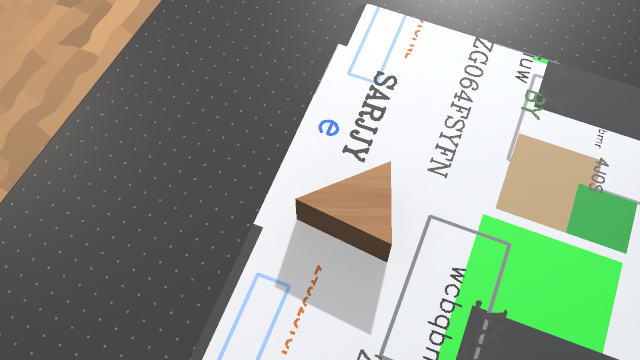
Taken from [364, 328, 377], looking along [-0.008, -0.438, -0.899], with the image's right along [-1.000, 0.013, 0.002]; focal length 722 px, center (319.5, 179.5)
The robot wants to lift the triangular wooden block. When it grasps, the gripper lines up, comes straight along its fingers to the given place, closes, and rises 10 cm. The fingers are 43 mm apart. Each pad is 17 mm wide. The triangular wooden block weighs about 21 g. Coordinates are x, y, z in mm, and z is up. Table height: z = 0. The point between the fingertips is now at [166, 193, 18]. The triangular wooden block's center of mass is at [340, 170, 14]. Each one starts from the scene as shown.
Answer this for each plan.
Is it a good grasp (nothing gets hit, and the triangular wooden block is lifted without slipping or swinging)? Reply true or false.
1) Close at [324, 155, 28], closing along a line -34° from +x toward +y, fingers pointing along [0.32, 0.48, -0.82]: false
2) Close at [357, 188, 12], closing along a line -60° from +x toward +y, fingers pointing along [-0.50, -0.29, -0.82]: false
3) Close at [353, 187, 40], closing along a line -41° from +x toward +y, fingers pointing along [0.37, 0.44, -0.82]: false
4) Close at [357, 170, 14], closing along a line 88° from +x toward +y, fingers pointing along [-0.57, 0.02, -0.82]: true
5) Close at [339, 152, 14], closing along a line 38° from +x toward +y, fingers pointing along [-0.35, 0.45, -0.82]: false
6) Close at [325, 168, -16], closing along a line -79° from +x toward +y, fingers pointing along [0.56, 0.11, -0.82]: false
